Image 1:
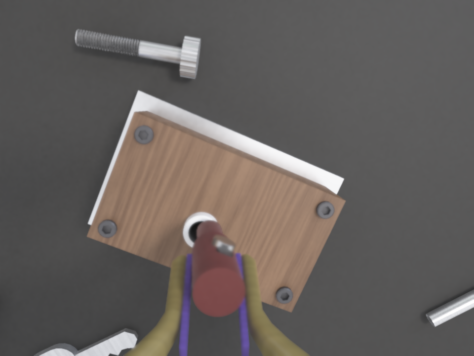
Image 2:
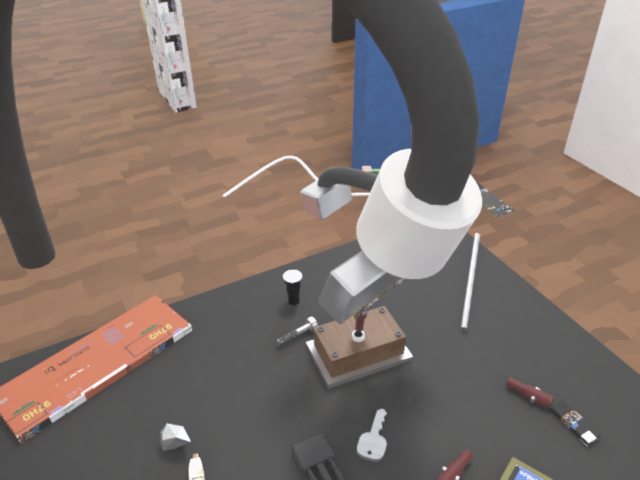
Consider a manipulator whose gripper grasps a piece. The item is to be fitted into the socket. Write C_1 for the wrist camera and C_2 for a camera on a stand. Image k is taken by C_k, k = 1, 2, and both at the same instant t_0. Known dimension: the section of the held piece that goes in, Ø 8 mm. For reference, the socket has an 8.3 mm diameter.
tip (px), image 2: (359, 328)
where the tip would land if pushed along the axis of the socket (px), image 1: (209, 227)
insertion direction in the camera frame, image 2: [0.01, 0.79, 0.62]
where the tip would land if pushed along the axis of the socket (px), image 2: (359, 331)
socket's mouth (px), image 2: (358, 334)
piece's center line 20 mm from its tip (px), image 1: (213, 256)
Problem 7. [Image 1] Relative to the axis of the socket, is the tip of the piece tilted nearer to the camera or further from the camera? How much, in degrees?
0 degrees
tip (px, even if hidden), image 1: (209, 231)
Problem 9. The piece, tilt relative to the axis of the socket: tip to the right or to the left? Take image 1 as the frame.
left
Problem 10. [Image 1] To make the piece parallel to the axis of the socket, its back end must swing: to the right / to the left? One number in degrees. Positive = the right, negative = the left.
-4
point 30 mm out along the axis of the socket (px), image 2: (359, 311)
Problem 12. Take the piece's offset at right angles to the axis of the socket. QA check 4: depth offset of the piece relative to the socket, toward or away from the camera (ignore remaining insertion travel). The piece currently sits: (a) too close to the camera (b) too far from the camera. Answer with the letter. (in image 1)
a
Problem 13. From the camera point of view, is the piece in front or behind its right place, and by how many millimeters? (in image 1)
In front, 2 mm
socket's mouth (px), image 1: (200, 233)
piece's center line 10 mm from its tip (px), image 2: (360, 320)
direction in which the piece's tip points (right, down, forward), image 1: [-0.12, -0.19, 0.97]
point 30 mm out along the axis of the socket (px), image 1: (197, 272)
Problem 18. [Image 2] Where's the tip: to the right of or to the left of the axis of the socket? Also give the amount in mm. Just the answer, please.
0 mm
